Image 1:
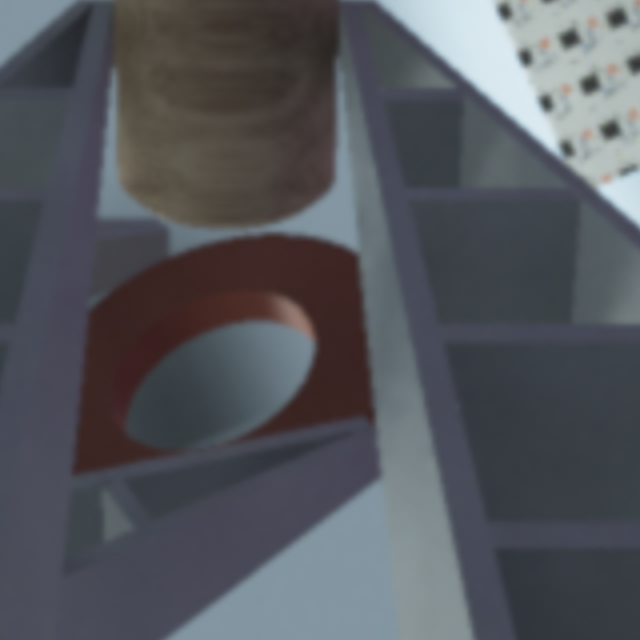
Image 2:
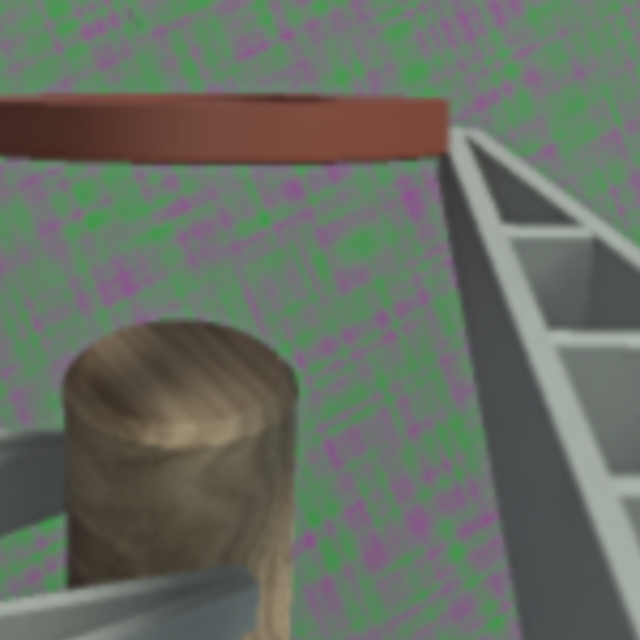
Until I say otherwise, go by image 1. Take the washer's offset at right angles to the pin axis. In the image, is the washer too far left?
Yes
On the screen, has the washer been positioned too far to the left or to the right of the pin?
It has been positioned too far to the left.
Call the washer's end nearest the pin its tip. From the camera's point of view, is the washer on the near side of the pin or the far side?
The far side.
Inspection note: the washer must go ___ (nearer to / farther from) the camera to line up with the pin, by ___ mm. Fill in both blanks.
Nearer to, 1.7 mm
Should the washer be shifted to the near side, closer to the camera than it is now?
Yes
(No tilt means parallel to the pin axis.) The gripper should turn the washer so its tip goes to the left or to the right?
So the tip goes to the right.
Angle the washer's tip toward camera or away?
away
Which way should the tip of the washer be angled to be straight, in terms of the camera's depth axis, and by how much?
Away from the camera, 10°
